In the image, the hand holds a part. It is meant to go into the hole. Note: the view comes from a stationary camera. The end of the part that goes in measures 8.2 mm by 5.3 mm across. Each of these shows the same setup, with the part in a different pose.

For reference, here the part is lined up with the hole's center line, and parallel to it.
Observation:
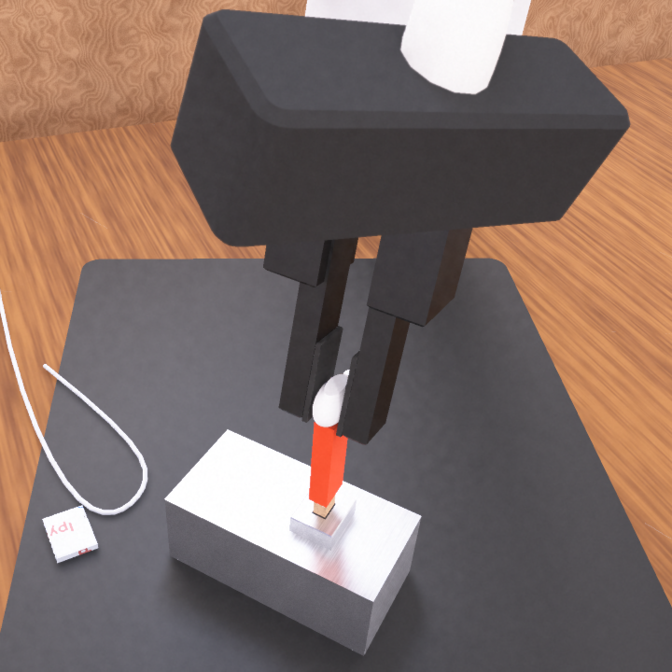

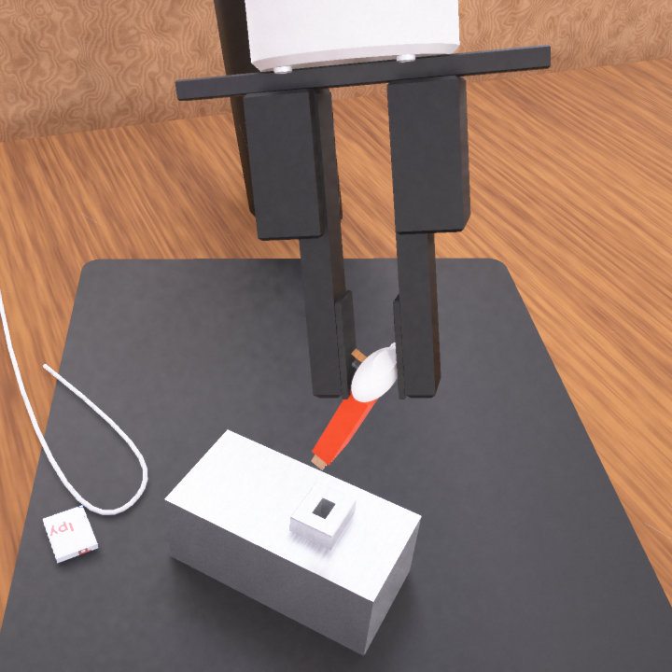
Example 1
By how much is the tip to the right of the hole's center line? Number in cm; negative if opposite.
-0.2

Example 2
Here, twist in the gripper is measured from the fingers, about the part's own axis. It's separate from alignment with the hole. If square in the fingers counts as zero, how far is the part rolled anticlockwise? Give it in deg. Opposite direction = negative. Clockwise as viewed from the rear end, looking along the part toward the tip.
-27

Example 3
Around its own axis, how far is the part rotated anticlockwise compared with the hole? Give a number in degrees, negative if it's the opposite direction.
-5
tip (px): [322, 459]
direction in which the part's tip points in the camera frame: [-0.31, 0.58, 0.76]
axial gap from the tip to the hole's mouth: 2.8 cm
